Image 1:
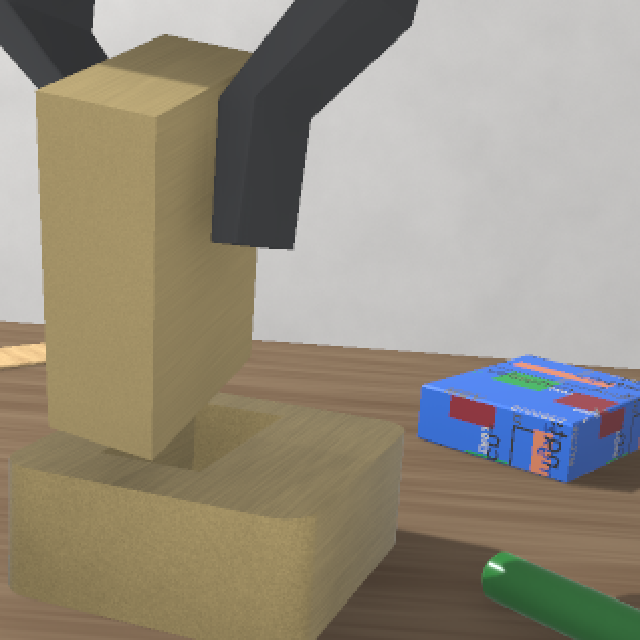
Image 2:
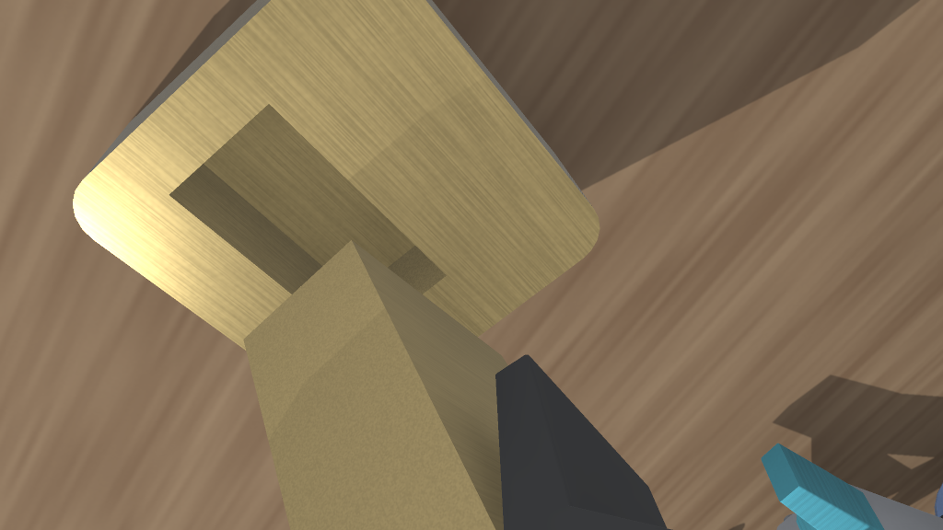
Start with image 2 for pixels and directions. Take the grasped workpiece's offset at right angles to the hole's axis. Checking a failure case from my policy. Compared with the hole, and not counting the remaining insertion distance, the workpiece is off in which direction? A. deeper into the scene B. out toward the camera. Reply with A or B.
A
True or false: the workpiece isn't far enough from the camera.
False
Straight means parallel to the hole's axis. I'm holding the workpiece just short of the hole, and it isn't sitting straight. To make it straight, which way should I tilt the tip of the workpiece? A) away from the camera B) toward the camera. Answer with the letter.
A
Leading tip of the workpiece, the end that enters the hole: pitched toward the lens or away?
Toward the lens
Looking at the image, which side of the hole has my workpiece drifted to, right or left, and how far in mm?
Right, 10.3 mm
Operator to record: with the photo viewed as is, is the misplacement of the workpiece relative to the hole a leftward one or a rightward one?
Rightward
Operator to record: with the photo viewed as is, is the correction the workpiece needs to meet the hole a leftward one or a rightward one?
Leftward
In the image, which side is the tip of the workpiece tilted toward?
Left
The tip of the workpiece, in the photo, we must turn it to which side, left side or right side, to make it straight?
right
